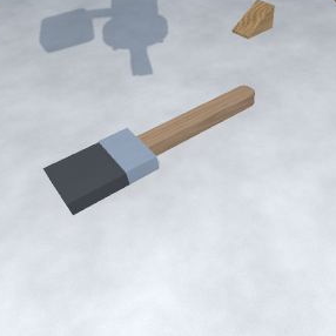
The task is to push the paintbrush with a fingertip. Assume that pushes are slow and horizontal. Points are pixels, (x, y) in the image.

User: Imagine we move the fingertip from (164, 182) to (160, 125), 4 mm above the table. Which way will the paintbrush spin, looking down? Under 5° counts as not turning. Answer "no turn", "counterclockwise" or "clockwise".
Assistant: counterclockwise
